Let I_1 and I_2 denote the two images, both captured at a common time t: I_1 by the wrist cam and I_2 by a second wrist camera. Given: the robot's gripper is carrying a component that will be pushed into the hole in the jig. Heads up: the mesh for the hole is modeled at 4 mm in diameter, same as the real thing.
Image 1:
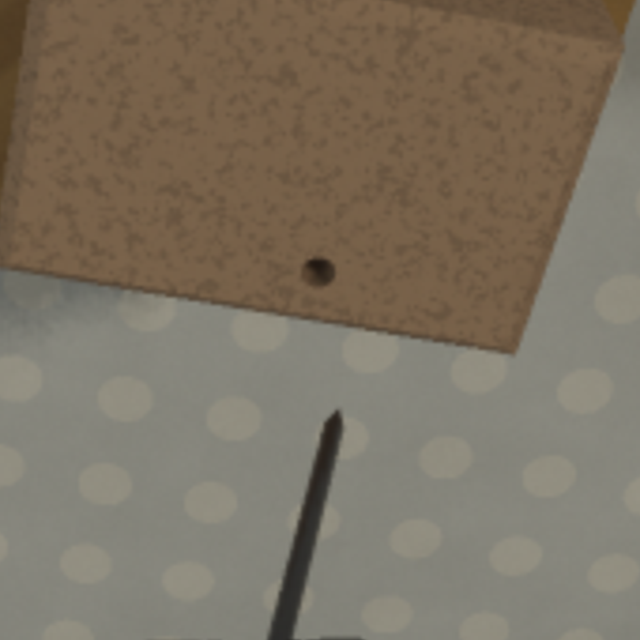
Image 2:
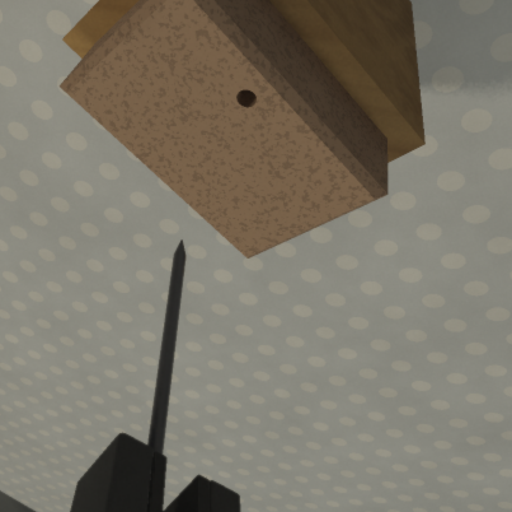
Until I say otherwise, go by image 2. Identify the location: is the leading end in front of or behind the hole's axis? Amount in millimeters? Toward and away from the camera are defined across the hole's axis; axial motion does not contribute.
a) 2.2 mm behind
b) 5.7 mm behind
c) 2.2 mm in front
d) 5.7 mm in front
b
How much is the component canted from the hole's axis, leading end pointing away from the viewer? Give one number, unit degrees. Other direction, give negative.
-4
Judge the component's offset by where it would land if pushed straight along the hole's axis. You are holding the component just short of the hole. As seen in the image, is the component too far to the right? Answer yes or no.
No
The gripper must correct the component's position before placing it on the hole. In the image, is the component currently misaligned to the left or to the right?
To the left
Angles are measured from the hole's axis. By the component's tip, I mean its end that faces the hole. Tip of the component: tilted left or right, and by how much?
Left by 11°
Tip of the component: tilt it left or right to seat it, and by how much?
Right by 11°
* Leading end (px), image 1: (338, 409)
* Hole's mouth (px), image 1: (318, 272)
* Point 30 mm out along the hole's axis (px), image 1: (331, 435)
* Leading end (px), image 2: (181, 240)
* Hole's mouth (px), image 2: (246, 98)
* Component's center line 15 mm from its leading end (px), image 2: (170, 329)
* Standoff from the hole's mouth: 34.1 mm
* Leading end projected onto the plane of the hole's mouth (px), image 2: (227, 117)
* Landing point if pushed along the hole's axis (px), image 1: (321, 225)
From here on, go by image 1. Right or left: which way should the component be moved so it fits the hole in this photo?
left
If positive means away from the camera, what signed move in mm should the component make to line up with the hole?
+6.1 mm
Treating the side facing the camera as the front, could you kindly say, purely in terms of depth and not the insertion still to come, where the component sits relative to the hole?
In front of it
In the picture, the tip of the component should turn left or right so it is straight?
left
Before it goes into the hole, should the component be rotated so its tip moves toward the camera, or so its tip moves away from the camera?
It should be rotated so its tip moves toward the camera.
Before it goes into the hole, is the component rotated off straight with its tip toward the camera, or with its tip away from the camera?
It's rotated with its tip away from the camera.
